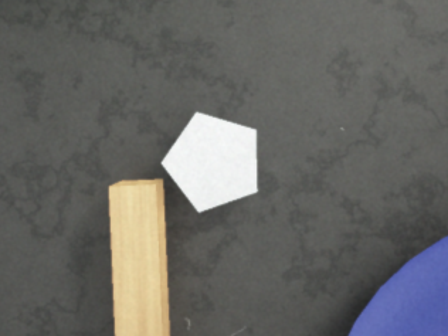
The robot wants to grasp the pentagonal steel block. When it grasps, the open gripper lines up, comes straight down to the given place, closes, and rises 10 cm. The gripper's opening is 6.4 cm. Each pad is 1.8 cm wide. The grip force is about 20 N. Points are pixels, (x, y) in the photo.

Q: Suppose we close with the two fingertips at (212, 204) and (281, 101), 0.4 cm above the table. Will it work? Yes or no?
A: No
